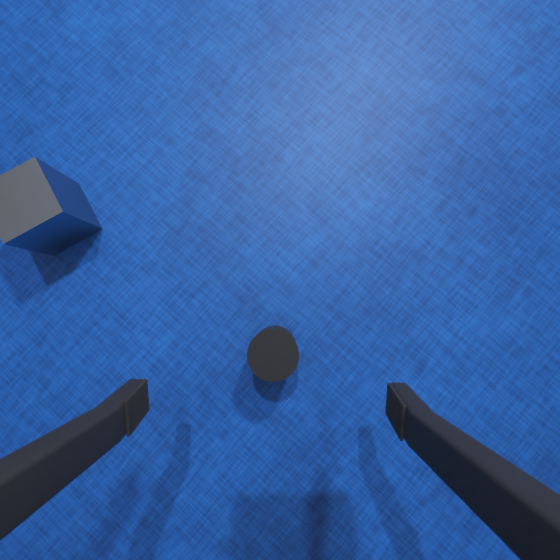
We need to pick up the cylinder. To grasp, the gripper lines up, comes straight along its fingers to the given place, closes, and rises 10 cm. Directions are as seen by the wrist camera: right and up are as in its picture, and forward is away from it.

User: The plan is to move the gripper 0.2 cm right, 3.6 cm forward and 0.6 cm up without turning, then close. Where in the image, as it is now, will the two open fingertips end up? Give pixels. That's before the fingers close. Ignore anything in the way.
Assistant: (183, 355) and (365, 357)

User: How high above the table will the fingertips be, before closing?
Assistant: 2.7 cm

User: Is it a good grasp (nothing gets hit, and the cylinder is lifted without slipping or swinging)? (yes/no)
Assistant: yes

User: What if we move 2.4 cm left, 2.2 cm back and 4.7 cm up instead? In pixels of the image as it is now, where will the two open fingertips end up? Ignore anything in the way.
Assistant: (43, 274) and (335, 277)

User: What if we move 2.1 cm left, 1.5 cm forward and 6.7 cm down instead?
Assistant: (116, 533) and (326, 538)

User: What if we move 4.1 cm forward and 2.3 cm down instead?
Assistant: (182, 409) and (358, 411)
